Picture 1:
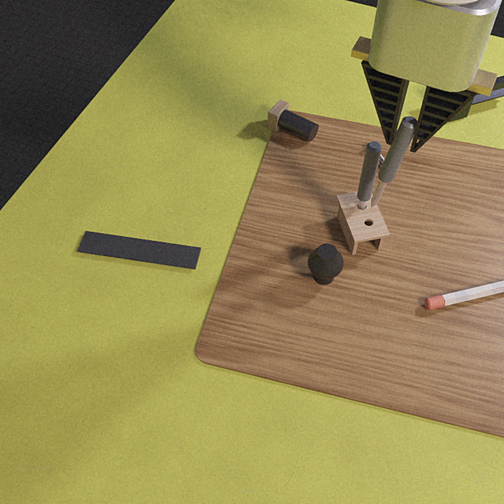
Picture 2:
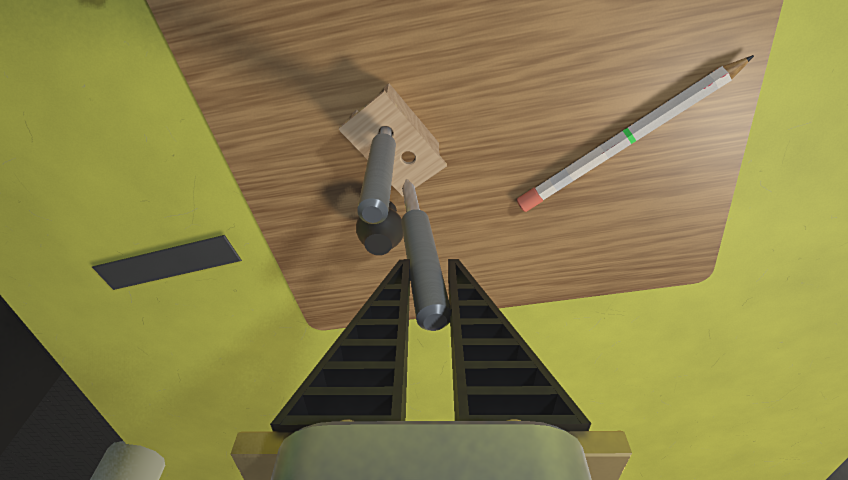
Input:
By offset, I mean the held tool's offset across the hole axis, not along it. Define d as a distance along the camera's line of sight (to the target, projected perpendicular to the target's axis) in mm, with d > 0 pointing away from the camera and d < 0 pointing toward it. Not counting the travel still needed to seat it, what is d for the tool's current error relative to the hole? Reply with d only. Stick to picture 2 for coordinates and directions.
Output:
1.2
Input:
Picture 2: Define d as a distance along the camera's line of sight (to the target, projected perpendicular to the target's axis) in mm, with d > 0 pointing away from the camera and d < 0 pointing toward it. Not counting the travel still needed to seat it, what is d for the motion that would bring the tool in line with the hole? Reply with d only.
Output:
-1.2
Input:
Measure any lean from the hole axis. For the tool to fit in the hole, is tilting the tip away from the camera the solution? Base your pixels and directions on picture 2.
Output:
No
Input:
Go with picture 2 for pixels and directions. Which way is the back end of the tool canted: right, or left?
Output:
It's canted right.
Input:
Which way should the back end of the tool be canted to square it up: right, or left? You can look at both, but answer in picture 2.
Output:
It should be canted left.
